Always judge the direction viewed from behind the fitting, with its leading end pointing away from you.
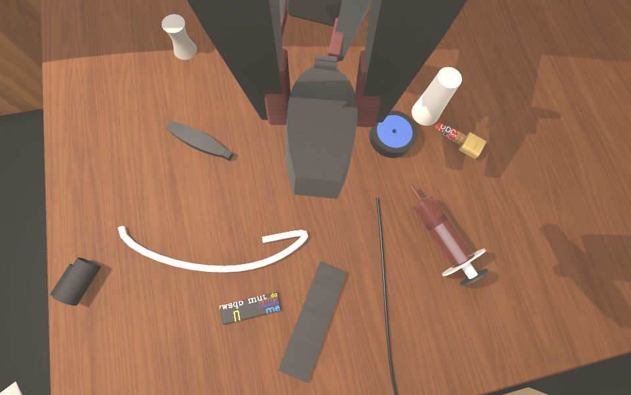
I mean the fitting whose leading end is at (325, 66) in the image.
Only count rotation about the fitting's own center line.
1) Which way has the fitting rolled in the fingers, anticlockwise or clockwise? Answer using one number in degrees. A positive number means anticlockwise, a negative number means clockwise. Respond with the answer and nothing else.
-5.0

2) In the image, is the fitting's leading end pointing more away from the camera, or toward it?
away
